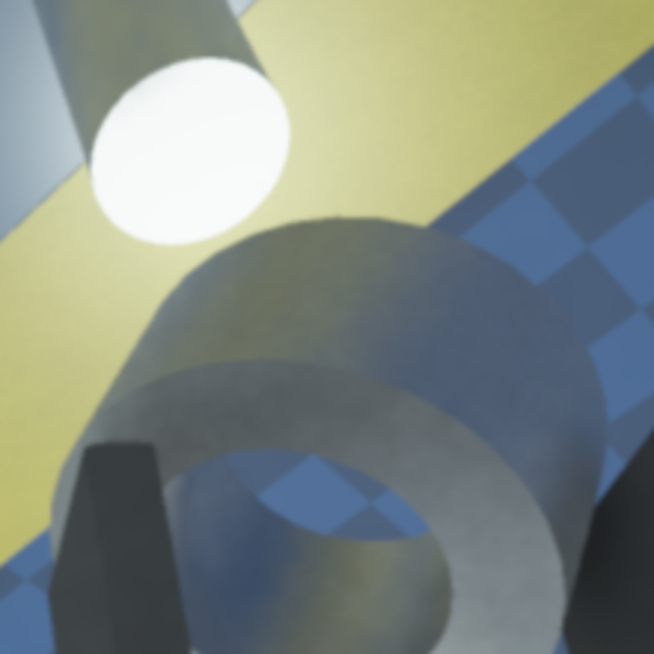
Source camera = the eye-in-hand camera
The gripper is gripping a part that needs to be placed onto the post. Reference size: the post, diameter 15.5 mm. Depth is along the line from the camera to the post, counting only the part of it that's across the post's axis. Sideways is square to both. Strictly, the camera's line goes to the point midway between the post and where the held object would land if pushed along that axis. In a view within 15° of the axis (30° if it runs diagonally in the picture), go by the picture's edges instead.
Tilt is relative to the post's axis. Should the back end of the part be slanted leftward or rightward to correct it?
It should be slanted rightward.
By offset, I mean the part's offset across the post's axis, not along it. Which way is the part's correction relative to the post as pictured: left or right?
Left
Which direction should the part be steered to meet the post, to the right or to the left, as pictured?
It should be steered to the left.
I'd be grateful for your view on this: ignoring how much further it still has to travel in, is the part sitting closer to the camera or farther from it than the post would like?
farther
